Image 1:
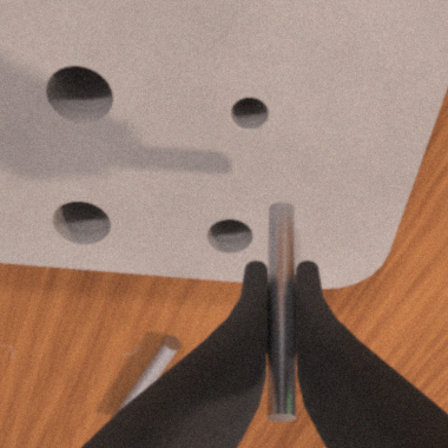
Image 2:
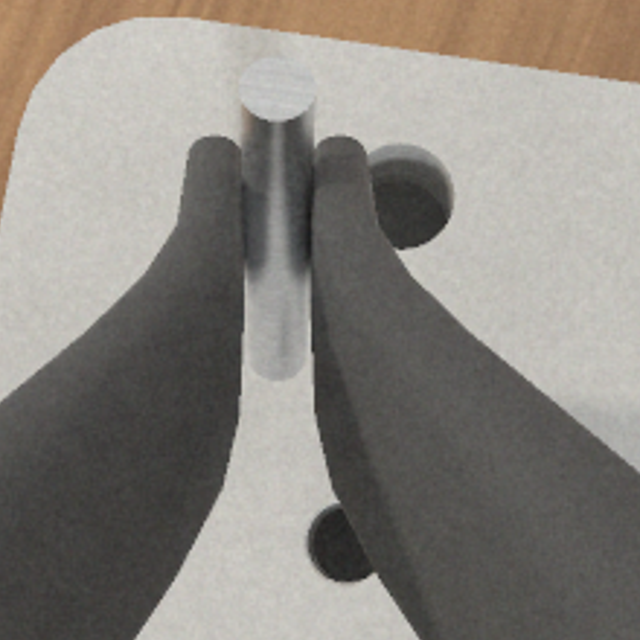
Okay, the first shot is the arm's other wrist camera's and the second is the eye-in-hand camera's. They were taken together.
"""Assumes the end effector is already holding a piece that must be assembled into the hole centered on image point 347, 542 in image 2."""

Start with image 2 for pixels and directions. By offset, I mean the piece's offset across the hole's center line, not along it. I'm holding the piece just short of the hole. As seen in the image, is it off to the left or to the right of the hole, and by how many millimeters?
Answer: To the left, 5.1 mm
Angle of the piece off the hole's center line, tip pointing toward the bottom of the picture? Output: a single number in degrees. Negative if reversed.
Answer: +19
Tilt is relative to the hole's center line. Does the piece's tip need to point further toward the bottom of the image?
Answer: No
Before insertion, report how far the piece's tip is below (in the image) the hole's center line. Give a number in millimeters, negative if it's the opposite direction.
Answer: -14.1
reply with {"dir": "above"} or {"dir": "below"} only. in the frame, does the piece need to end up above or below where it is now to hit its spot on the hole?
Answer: {"dir": "below"}
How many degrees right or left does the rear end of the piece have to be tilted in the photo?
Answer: 3° left.
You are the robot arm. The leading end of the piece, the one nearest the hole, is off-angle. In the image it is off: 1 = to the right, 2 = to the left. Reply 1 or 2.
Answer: 2
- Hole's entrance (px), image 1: [249, 114]
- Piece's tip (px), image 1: [281, 209]
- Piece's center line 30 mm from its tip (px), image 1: [281, 371]
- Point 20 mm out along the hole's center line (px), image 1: [251, 188]
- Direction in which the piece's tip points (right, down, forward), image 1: [0.00, -0.89, 0.45]
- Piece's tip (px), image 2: [277, 353]
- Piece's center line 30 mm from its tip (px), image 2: [277, 152]
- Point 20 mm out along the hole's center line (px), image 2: [343, 539]
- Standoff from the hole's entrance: 8.5 mm
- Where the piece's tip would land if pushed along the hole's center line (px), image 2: [282, 364]
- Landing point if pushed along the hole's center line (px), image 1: [279, 179]
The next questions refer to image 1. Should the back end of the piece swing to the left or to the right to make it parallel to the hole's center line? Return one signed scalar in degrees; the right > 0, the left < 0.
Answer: +3
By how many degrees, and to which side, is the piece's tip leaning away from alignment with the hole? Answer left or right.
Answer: 3 degrees, right
